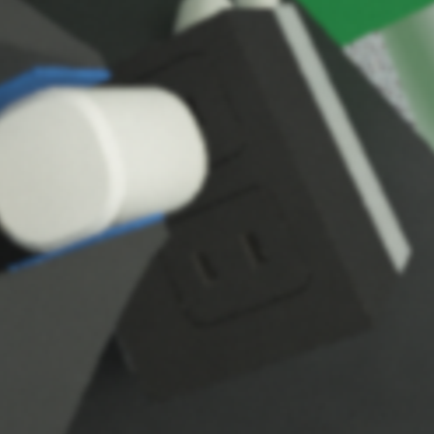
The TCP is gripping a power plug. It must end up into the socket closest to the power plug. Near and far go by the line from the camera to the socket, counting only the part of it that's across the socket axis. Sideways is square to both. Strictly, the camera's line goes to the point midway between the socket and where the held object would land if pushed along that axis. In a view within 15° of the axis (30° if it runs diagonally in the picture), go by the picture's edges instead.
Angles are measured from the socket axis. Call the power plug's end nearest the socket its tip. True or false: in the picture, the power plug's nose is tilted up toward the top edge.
False
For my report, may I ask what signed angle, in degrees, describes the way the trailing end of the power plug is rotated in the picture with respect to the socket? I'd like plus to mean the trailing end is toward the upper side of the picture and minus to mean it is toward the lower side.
+5°
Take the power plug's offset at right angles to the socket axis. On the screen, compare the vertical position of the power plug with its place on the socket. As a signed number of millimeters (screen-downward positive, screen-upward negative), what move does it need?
-6 mm
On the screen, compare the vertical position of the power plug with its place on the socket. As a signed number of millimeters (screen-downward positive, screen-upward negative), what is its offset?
+6 mm
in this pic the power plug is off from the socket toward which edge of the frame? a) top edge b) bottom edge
b
